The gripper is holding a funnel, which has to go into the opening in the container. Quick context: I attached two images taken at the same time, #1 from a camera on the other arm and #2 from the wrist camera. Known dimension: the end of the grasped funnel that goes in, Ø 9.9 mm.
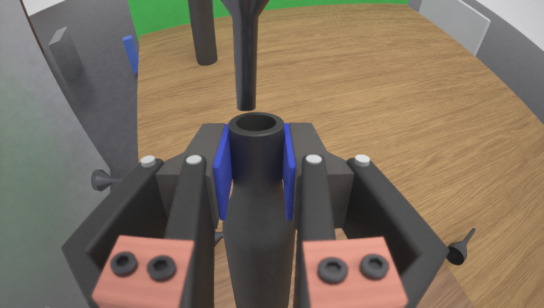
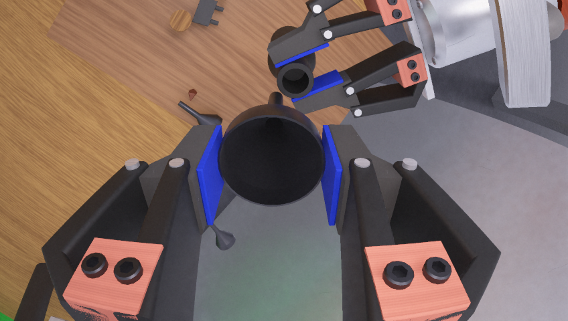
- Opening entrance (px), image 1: (256, 122)
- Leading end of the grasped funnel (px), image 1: (246, 107)
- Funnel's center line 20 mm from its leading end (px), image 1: (245, 60)
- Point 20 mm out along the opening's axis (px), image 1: (255, 69)
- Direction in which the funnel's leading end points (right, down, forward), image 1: [-0.02, 0.86, 0.50]
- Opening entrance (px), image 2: (295, 81)
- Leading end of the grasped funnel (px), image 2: (276, 98)
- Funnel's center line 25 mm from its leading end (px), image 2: (274, 115)
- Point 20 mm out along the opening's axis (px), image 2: (297, 92)
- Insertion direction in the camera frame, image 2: [-0.02, -0.53, 0.85]
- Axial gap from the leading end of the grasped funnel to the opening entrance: 0.2 mm
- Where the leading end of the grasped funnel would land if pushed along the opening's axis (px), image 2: (276, 97)
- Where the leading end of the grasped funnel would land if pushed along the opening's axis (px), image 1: (246, 108)
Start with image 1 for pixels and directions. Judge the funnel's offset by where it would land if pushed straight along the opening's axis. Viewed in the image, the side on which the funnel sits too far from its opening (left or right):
Left
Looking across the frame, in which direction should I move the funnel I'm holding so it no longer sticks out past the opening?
To the right.
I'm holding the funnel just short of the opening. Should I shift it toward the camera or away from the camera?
I should shift it toward the camera.
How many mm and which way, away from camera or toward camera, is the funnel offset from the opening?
14.3 mm away from the camera.
